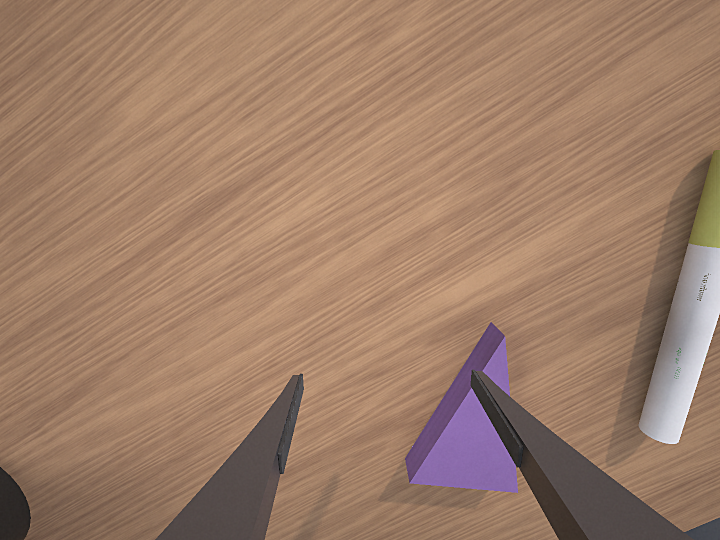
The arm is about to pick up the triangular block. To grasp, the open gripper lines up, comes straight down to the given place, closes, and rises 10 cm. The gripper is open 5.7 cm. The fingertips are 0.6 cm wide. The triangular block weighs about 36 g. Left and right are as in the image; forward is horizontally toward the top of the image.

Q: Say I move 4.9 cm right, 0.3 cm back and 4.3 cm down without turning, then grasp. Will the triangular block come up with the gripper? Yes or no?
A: Yes

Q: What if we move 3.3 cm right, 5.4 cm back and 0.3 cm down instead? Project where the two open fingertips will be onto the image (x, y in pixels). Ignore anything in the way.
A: (395, 497) and (539, 493)
